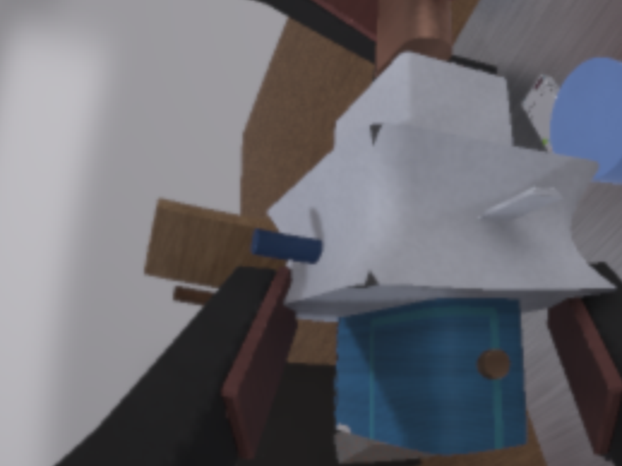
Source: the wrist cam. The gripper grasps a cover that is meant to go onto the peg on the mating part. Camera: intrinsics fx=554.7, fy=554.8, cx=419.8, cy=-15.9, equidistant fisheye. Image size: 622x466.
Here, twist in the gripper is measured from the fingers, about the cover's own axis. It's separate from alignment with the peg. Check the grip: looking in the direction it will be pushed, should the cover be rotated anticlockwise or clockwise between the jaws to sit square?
It should be rotated anticlockwise between the jaws.

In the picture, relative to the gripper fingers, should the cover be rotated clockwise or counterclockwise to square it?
It should be rotated counterclockwise.

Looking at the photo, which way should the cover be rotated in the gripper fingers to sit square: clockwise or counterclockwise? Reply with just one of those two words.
counterclockwise
